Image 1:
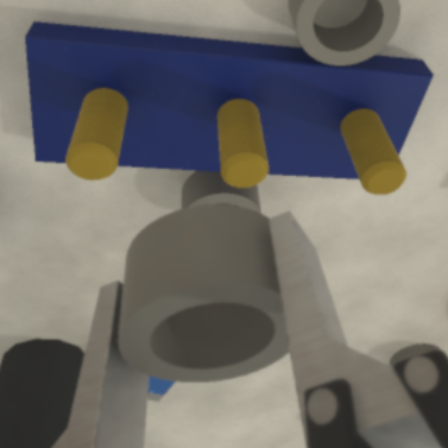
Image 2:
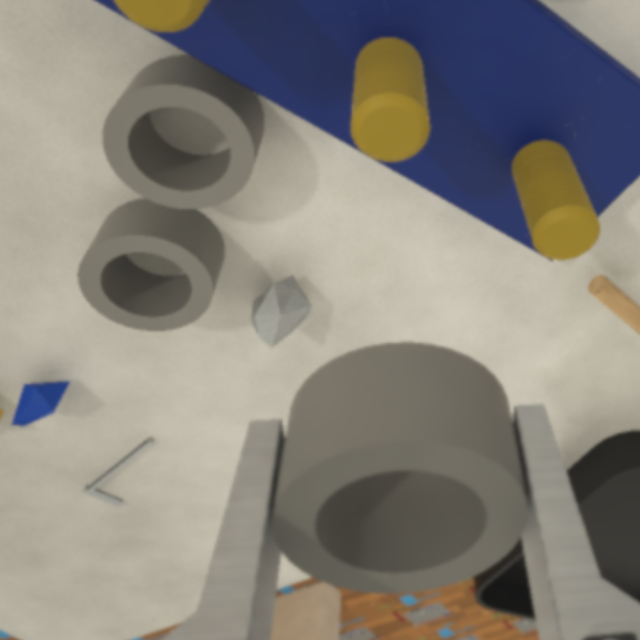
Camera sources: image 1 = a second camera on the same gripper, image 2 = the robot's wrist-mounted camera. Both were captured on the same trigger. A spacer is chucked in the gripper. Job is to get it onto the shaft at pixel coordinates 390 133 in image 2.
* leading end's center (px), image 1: x=208, y=257
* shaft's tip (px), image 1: x=245, y=174
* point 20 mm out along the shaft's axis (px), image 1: x=250, y=219
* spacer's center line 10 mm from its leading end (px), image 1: x=210, y=297
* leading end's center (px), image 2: x=400, y=420
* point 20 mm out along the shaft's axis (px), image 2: x=391, y=184
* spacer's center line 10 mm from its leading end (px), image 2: x=401, y=472
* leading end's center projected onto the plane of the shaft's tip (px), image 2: x=395, y=236
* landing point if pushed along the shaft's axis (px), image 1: x=204, y=121

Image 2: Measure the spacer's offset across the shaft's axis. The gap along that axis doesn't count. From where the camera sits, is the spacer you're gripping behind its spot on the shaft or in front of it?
Behind

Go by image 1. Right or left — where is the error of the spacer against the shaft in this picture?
Left

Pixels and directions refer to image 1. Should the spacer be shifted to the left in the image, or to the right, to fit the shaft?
It should be shifted to the right.
